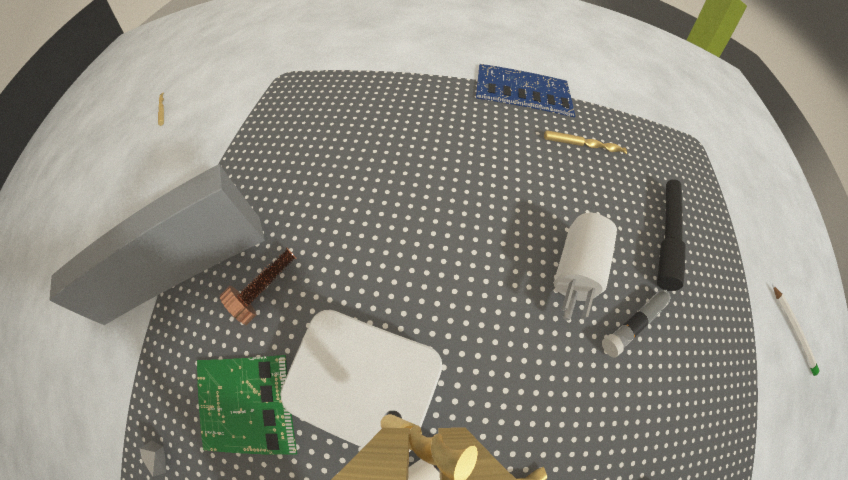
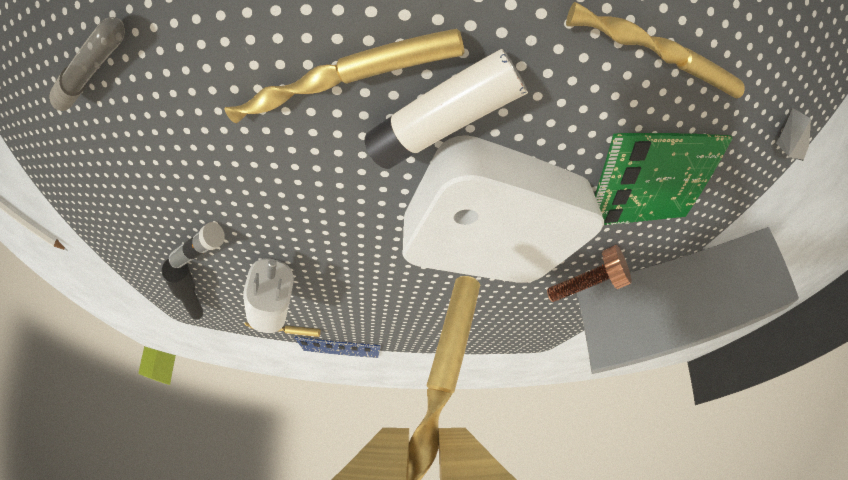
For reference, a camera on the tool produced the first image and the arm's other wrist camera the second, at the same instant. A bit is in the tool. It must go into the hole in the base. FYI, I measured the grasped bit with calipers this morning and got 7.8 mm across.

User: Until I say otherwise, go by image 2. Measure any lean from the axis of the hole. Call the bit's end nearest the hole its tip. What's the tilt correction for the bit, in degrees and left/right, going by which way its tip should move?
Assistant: 16° left
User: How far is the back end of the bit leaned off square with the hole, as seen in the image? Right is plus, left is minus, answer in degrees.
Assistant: -16°
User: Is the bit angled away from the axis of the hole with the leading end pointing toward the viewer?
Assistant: No
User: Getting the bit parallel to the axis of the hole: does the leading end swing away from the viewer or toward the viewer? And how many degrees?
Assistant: Toward, 3°
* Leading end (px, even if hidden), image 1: (389, 423)
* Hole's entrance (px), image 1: (392, 419)
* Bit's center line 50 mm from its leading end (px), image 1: (424, 443)
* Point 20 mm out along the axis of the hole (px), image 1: (388, 422)
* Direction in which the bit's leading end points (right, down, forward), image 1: [-0.27, 0.43, 0.86]
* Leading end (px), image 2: (468, 281)
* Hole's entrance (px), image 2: (466, 217)
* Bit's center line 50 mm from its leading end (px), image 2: (423, 446)
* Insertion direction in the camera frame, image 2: [0.00, -0.84, 0.55]
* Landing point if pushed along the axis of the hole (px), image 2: (463, 217)
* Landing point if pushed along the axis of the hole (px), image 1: (394, 419)
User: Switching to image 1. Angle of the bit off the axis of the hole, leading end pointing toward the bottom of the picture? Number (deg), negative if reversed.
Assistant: -1
